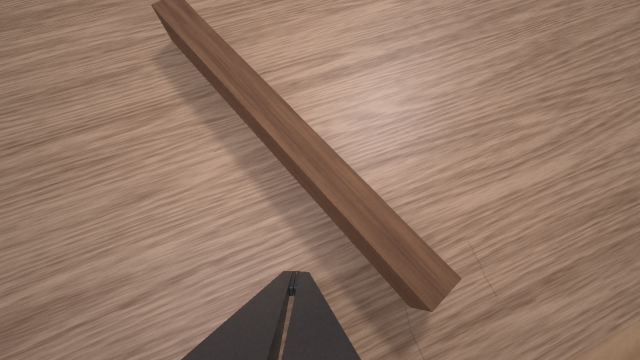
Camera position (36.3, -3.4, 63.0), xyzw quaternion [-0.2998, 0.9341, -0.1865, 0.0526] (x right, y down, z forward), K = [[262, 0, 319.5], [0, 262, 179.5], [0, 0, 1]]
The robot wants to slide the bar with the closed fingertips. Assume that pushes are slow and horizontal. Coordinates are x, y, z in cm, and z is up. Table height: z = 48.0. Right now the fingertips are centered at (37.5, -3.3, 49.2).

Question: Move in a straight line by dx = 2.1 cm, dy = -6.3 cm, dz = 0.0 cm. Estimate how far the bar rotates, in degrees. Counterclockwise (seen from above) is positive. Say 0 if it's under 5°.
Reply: 12
